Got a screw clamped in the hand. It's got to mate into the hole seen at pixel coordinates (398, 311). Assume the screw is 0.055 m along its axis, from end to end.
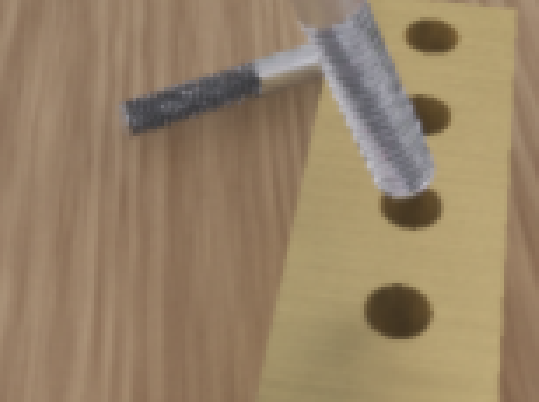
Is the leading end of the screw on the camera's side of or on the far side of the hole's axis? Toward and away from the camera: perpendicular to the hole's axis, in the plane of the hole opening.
Far side

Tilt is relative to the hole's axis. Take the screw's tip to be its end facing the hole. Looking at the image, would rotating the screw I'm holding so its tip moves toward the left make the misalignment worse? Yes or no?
No

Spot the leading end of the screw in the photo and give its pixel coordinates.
[406, 175]

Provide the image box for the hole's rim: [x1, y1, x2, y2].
[363, 283, 433, 339]

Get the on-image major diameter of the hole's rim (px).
70 px

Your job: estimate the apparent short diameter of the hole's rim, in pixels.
55 px

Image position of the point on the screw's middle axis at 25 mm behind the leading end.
[343, 32]

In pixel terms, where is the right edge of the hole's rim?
[433, 315]

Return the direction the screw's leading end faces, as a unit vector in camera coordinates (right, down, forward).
[0.36, 0.61, 0.71]

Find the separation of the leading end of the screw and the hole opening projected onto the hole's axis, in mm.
19.2 mm

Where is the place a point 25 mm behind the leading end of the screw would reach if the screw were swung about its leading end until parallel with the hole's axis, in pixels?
[425, 20]
